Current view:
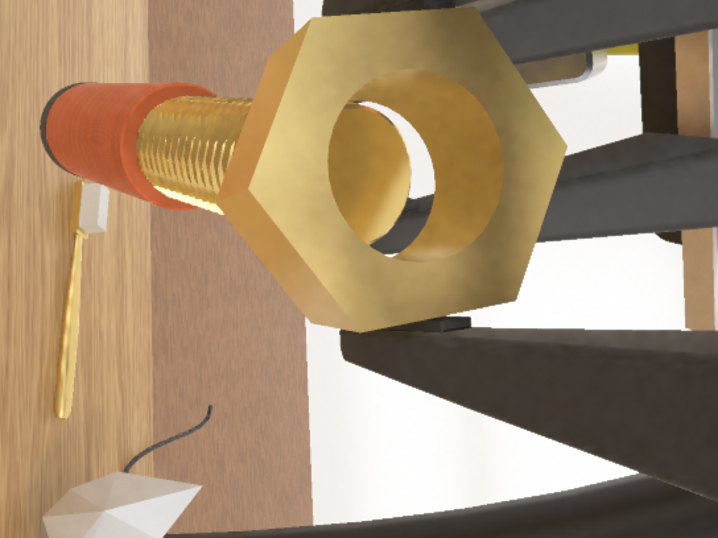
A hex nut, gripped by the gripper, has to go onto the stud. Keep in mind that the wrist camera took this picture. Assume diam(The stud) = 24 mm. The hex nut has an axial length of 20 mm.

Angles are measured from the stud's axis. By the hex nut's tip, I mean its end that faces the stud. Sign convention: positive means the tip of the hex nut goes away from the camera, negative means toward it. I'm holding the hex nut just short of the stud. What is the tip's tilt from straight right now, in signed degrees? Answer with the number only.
12
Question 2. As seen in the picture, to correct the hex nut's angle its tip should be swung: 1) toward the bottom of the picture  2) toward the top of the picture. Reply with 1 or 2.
2
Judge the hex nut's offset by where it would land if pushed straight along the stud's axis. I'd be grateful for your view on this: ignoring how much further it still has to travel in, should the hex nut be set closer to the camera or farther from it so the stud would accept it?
farther
